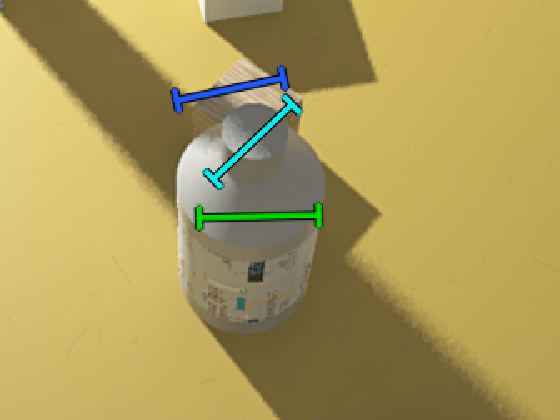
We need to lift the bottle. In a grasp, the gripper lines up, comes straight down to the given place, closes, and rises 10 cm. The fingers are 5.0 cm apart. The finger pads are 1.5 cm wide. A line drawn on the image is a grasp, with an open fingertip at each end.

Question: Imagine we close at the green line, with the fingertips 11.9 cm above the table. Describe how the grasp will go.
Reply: The fingers miss it, and close on air.
